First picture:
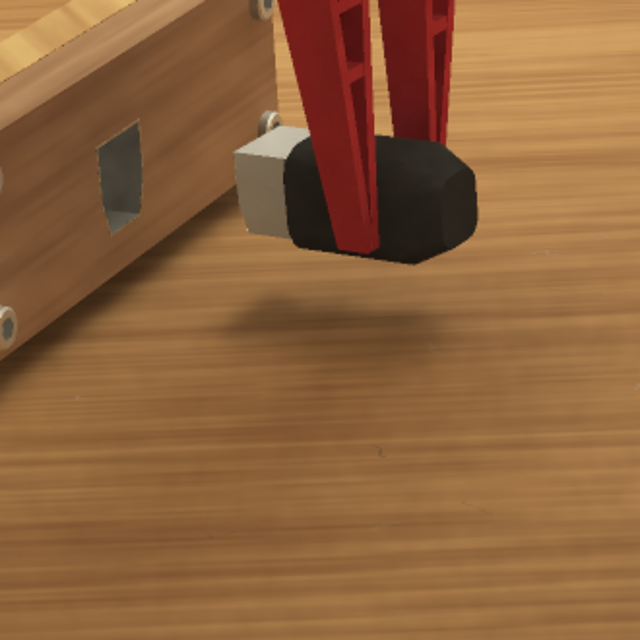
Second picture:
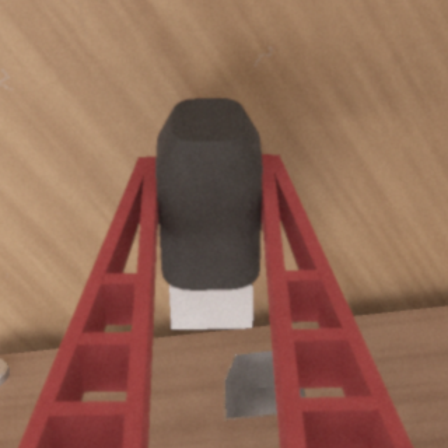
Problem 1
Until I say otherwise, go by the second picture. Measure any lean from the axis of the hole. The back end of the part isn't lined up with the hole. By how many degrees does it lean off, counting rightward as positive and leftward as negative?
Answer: +8°
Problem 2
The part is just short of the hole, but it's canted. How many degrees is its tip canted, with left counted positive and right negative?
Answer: +8°
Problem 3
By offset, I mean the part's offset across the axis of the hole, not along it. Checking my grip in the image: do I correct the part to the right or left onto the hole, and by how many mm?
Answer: Right, 6 mm
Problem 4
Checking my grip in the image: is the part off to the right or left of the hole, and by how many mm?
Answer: Left, 6 mm
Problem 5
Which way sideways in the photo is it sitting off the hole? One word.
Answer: left
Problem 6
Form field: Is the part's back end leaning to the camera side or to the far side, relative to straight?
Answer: The back end leans 2° to the camera side.
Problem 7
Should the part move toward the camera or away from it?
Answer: toward
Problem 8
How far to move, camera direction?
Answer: 1 mm toward the camera.
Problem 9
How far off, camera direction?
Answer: 1 mm too far from the camera.
